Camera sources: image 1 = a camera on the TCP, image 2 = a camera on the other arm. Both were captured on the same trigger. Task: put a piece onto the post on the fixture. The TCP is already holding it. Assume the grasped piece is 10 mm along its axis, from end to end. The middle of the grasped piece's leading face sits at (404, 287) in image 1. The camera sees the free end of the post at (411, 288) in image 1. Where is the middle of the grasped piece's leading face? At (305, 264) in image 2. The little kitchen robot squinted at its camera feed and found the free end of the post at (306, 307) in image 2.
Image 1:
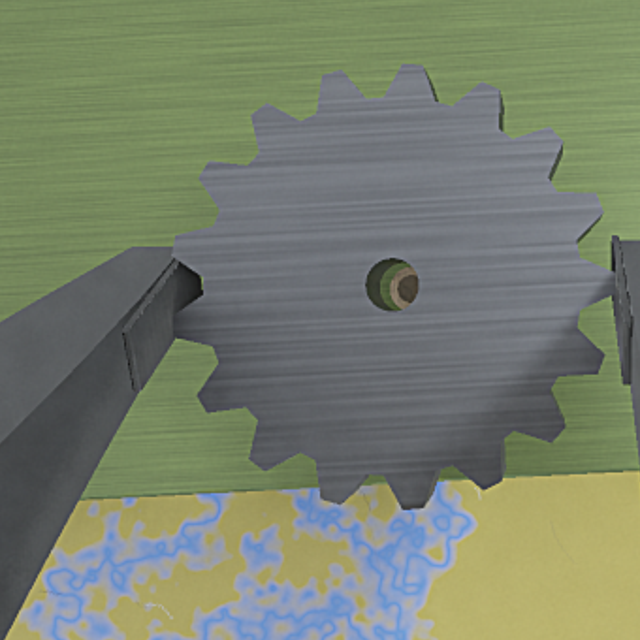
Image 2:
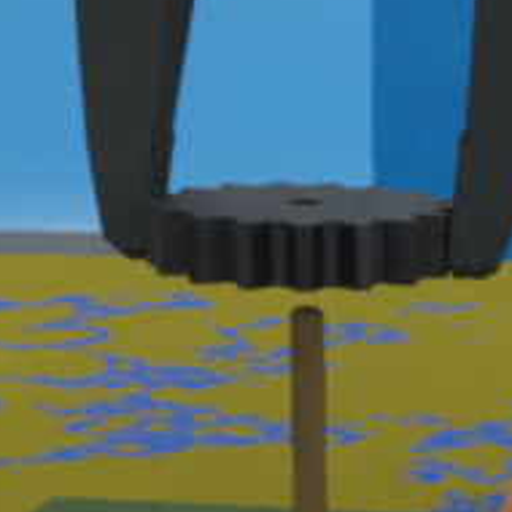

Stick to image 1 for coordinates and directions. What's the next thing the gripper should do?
It's lined up and straight, so slide it straight on.
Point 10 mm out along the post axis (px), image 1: (399, 286)
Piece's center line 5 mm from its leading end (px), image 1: (398, 286)
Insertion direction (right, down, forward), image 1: [0.01, 0.05, 1.00]
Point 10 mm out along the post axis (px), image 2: (305, 242)
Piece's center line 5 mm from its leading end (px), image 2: (305, 231)
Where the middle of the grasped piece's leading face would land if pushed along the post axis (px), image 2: (306, 307)
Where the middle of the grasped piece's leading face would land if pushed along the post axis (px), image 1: (412, 289)
